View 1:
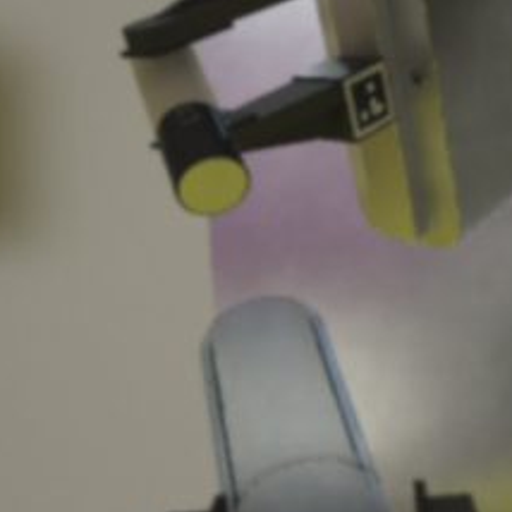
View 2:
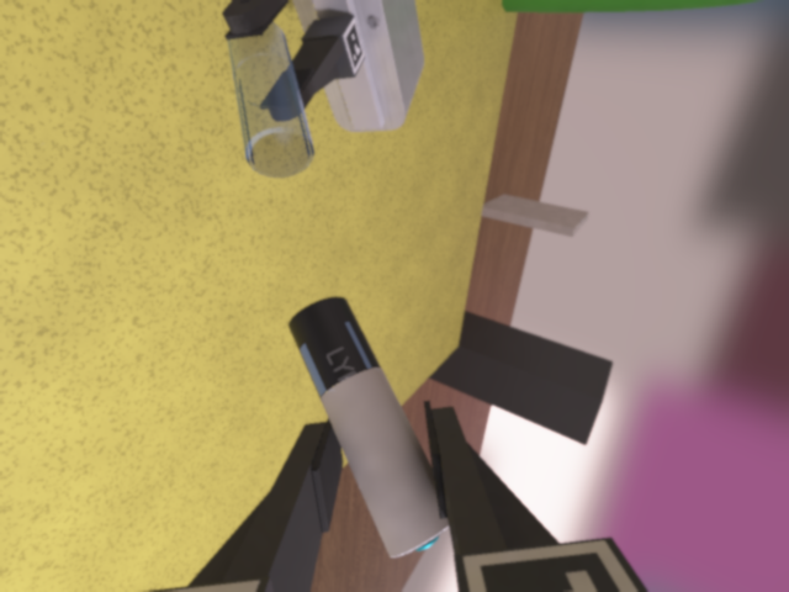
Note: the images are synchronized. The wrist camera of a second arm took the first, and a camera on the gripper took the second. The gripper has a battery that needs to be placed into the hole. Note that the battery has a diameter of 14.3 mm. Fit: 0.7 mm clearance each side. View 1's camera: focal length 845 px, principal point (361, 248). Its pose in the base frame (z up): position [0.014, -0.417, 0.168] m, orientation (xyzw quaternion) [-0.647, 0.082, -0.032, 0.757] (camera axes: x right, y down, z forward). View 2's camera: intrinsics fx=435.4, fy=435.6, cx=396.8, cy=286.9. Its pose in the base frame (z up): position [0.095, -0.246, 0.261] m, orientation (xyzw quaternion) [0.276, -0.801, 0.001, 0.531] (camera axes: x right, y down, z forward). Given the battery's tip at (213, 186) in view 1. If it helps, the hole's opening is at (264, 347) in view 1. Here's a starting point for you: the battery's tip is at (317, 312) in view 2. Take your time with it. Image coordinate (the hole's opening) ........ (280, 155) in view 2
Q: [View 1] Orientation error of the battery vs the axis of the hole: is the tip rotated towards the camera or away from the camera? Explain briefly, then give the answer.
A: Tip at (213, 186)
30 mm back along its center line: (178, 98)
If it were straight, that would be at (198, 120)
The difference has a component of 26.2 px towards the camera
At about 4.41 px/mm, that's 26.2 / 4.41 = 5.9 mm
Its back end leans asin(5.9 / 30) = 11° that way, so its tip points away from the camera
Final answer: away
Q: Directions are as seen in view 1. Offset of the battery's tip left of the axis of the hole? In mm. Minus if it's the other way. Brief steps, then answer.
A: Tip at (213, 186), hole at (264, 347)
Gap along the axis ≈ 47.3 mm
Pushed straight in, it lands at (249, 347)
Its miss has a component of 14.7 px left
Scale that way ≈ 7.17 px/mm
Offset = 14.7 / 7.17 = 2.1 mm
Final answer: +2.1
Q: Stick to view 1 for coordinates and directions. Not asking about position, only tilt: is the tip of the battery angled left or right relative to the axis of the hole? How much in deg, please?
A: 6° right
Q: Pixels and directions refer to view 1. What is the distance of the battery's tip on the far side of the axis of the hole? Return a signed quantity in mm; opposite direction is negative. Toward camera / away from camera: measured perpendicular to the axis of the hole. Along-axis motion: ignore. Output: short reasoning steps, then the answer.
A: View 1: tip at (213, 186), hole at (264, 347)
View 2: tip at (317, 312), hole at (280, 155)
Let g be the gap along the axis, d the offset away from view 1's camera, and s the offset to the right in view 1
s ≈ -2.1 mm
In view 1 it looks 31.1 mm out along the axis: 0.65 g - 0.76 d - 0.01 s = 31.1
In view 2 it looks 1.0 mm across the axis (right is positive): -0.98 d - 0.21 s = 1.0
Solving: g = 47.1 mm, d = -0.6 mm
Final answer: -0.6
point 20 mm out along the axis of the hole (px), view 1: (245, 268)
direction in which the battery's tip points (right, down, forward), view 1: [0.36, 0.66, -0.66]
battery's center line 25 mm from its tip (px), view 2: (366, 414)
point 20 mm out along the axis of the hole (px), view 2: (292, 213)
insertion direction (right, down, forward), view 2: [-0.27, -0.86, 0.44]
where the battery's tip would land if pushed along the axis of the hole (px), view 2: (285, 160)
